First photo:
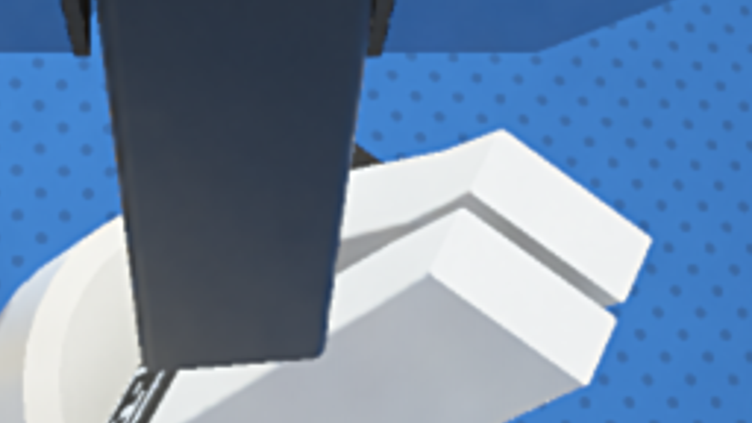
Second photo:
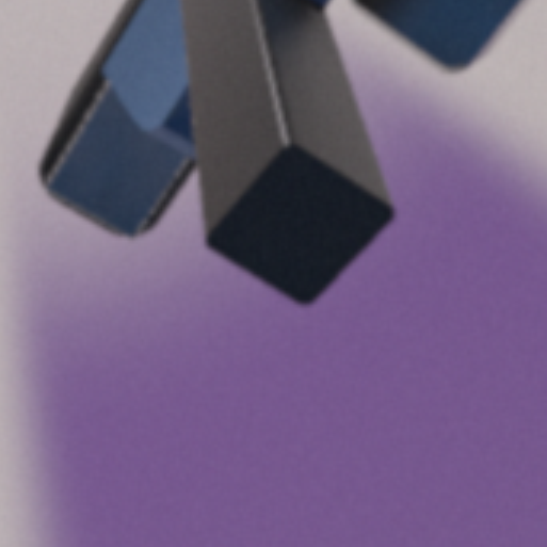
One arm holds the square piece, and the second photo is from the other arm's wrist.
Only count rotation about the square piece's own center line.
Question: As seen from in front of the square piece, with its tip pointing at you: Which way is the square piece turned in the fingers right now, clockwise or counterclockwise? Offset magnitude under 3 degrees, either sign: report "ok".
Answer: Clockwise

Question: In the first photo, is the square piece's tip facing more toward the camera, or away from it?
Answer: Away

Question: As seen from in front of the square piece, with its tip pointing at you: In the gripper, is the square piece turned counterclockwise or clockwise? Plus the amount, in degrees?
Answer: Clockwise, 5 degrees

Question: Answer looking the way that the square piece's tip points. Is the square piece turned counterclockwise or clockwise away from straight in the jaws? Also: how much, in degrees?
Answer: Counterclockwise, 5 degrees

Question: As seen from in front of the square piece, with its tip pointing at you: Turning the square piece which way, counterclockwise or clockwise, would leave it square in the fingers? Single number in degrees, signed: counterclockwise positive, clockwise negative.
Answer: 5
